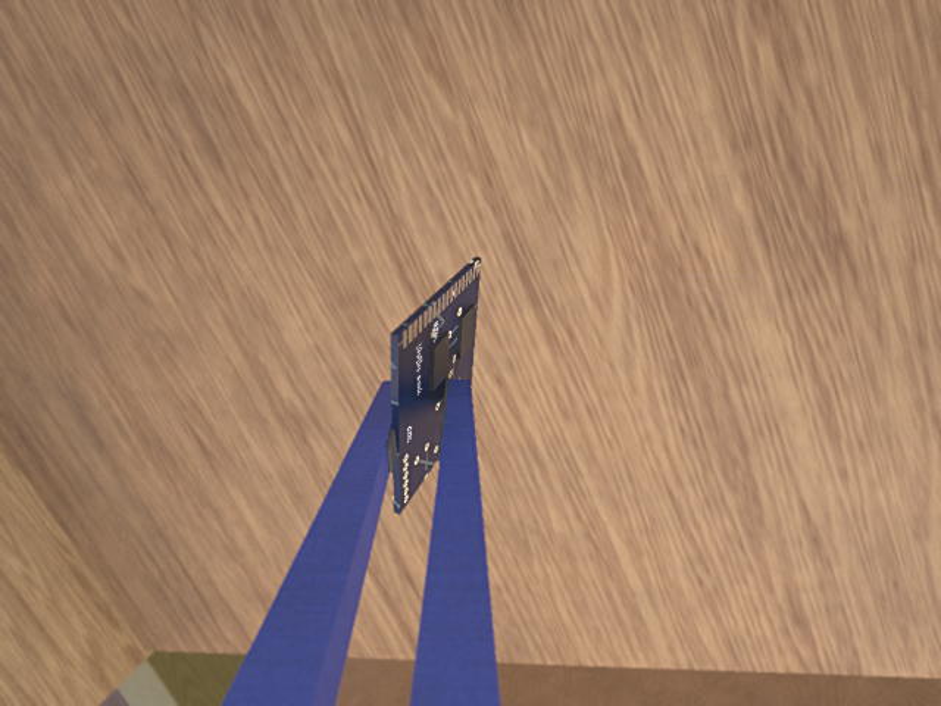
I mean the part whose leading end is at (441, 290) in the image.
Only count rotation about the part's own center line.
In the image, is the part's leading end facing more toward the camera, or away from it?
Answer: toward
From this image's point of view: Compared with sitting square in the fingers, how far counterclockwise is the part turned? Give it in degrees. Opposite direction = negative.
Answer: -22
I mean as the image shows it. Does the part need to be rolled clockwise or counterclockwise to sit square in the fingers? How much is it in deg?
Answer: counterclockwise, 22°
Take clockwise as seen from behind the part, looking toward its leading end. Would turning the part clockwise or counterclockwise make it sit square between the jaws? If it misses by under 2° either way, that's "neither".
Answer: clockwise
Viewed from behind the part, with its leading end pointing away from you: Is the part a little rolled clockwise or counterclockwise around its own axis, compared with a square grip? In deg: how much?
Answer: counterclockwise, 22°
